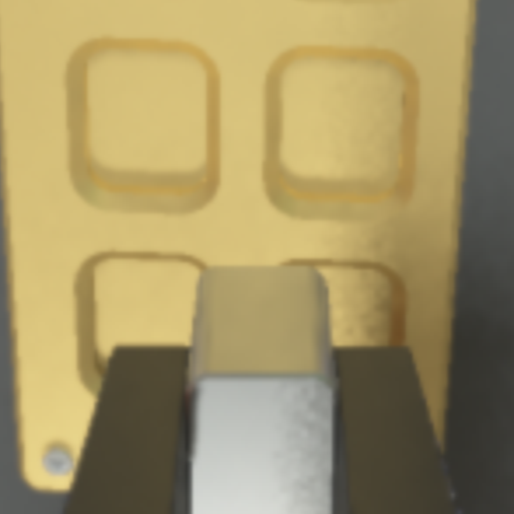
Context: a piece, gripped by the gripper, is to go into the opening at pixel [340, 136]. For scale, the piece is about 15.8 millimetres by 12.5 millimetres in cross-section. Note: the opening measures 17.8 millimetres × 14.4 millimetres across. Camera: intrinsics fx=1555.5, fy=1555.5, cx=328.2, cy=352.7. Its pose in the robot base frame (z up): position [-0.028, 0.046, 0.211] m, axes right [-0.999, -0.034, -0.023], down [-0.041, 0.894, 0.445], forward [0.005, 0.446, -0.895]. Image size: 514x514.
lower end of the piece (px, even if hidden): (262, 339)
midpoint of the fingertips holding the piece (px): (261, 406)
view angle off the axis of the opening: 18.5°
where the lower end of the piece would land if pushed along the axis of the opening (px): (282, 193)
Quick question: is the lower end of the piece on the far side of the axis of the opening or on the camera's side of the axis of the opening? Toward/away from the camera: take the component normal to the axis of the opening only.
far side
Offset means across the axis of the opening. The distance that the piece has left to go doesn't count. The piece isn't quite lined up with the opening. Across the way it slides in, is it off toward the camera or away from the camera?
away
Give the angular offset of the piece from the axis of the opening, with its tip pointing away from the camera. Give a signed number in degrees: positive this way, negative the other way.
1.7
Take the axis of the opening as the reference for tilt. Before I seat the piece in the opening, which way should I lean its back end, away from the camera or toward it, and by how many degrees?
Away from the camera, by 1.7 degrees.
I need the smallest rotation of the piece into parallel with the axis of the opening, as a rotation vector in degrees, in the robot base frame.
[-1, 3, 0]
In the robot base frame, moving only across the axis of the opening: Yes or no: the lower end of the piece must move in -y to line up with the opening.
yes
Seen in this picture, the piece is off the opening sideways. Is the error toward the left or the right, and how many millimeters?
Toward the left, 6.2 mm
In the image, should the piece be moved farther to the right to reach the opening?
Yes
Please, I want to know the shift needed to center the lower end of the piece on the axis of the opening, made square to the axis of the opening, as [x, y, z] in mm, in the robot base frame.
[-6.7, -7.5, 0.0]
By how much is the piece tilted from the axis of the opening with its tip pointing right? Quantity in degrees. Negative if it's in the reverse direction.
-3.3
